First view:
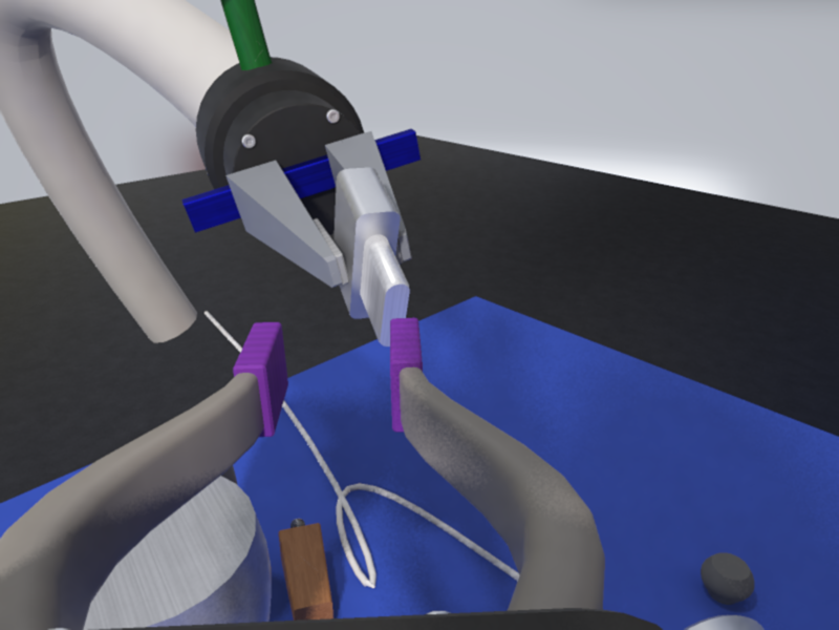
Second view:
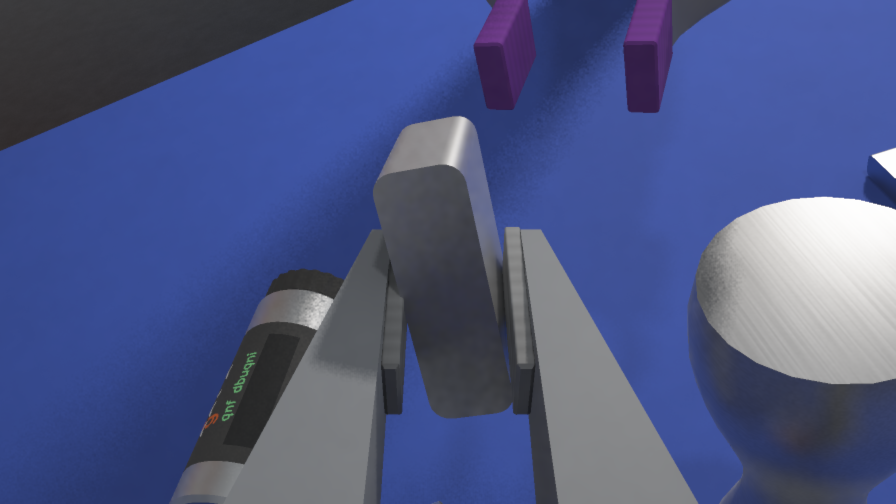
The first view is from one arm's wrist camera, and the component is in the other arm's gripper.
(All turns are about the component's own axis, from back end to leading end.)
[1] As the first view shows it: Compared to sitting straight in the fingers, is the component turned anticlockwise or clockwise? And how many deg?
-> clockwise, 12.3°
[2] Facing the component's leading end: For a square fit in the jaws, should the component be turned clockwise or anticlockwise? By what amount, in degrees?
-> anticlockwise, 12.3°
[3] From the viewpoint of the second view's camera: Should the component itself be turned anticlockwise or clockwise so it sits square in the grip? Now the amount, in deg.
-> clockwise, 12.3°
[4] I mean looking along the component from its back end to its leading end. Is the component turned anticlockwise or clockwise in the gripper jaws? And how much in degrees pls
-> anticlockwise, 12.3°
